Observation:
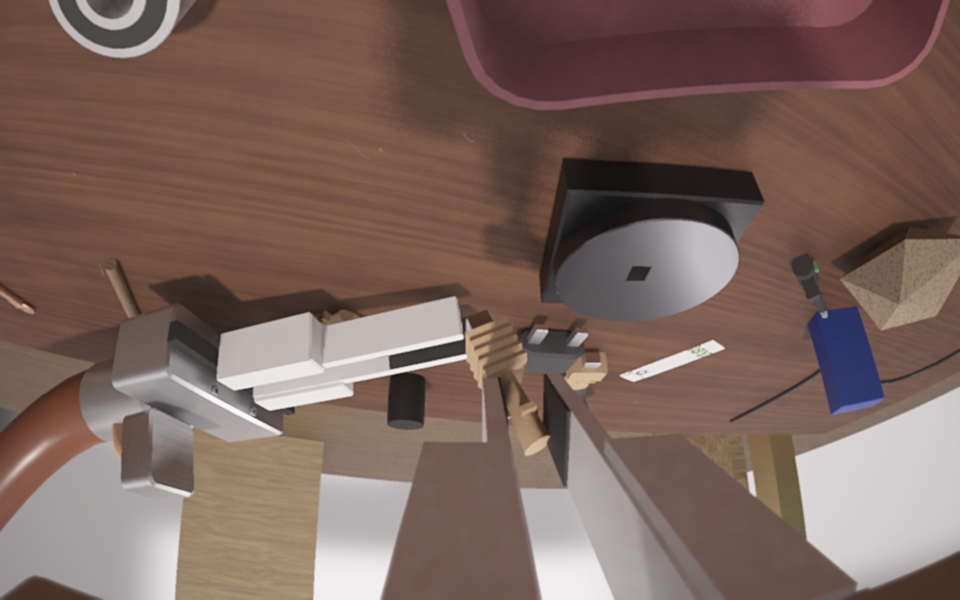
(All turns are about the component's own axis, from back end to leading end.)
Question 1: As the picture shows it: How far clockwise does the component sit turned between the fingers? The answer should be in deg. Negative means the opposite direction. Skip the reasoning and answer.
0.1
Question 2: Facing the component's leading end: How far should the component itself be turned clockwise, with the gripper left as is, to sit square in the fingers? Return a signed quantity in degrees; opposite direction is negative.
0.1
